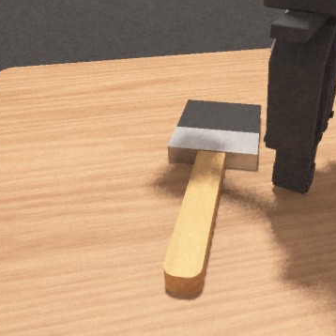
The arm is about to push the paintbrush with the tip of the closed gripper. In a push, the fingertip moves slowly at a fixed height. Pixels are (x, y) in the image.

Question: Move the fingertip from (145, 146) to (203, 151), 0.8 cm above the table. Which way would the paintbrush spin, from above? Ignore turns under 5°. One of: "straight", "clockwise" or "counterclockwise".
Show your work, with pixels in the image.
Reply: In the image, it goes mostly right.
The center of mass is at (213, 153).
The push's line passes through the center of mass.
Pushing right, through the center of mass, slides it with almost no turn.
Answer: straight
